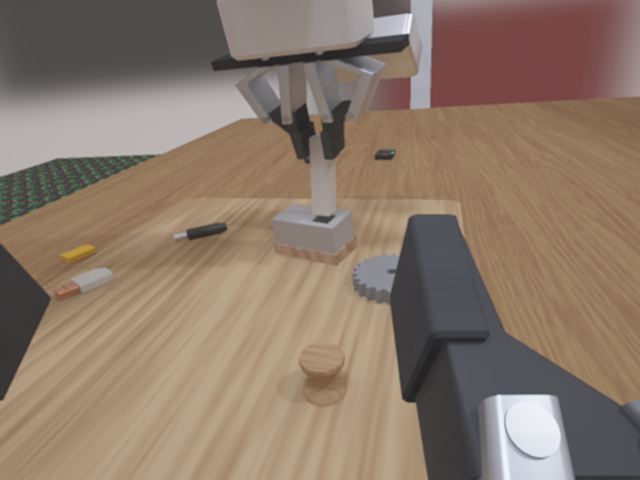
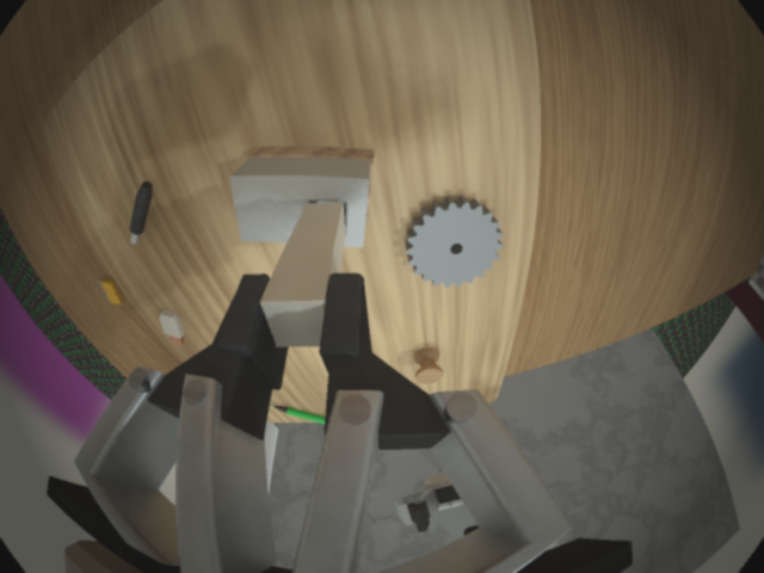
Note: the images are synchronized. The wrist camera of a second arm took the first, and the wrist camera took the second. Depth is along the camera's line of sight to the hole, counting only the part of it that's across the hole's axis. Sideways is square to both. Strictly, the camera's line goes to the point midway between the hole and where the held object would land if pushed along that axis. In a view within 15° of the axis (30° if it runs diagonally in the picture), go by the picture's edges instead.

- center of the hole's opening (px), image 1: (323, 218)
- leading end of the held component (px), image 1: (324, 212)
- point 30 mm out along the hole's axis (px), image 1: (318, 177)
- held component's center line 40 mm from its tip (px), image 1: (322, 155)
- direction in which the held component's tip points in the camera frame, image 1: [0.03, 0.93, 0.37]
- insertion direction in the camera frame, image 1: [0.12, 0.88, 0.45]
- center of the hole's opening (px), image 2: (327, 217)
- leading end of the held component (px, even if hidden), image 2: (326, 218)
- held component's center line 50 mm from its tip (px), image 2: (299, 317)
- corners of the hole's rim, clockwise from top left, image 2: (310, 201), (346, 203), (344, 233), (311, 231)
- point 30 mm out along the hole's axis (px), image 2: (313, 271)
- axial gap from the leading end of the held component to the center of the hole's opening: 3.4 mm
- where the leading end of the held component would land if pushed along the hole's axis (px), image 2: (327, 214)
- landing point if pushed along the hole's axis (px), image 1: (324, 217)

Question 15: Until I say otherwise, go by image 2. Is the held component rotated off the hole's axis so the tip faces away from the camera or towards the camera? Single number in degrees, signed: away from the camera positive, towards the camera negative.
+7

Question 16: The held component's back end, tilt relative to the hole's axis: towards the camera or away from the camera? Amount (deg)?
towards, 7°

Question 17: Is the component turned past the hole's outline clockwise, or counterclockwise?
counterclockwise

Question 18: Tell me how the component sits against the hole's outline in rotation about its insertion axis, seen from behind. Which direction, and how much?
Counterclockwise, 6 degrees

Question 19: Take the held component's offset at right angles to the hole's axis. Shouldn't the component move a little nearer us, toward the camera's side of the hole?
No

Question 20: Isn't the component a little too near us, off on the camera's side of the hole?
Yes

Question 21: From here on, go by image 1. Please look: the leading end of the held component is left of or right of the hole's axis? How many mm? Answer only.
right, 0.8 mm
